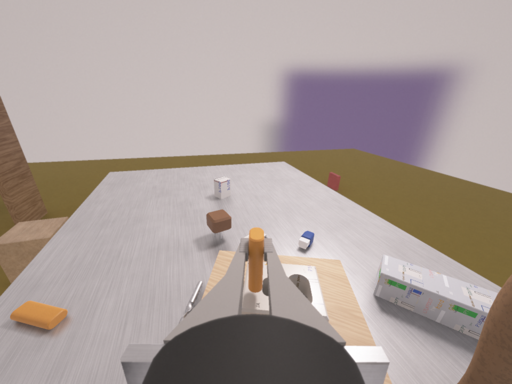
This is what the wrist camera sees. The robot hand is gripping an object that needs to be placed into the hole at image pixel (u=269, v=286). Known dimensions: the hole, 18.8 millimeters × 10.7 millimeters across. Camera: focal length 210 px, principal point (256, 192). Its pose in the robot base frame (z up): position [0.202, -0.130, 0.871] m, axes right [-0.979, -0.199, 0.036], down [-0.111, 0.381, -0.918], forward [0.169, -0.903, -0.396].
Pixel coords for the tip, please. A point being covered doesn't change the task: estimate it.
(255, 284)

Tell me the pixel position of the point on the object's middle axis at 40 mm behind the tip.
(256, 237)

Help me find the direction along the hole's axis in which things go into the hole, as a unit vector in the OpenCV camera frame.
[-0.04, 0.92, 0.40]

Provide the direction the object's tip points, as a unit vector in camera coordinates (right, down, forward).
[-0.02, 0.94, 0.33]

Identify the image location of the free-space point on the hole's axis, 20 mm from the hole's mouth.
(270, 267)

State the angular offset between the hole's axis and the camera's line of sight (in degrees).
43°

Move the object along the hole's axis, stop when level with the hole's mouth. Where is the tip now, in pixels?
(254, 293)

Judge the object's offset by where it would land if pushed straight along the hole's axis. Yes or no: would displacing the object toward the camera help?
No

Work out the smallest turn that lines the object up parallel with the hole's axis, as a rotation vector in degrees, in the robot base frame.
[-4, -2, 0]

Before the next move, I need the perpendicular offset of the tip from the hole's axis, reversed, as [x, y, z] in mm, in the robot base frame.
[-9.7, -9.2, 0.0]

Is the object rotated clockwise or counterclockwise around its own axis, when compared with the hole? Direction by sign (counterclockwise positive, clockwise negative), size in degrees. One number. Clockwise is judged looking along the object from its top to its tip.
4

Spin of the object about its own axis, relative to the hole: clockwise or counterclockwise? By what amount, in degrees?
Counterclockwise, 4°

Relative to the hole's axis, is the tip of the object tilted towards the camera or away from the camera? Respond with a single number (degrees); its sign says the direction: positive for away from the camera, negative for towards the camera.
-4

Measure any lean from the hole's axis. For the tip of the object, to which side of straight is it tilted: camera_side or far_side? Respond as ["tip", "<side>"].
["tip", "camera_side"]

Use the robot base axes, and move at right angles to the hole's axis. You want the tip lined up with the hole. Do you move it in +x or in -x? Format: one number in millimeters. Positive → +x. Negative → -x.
-10

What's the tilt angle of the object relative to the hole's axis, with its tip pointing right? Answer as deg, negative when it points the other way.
1

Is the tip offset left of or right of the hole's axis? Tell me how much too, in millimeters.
Left, 11 mm

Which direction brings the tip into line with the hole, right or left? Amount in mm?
Right, 11 mm
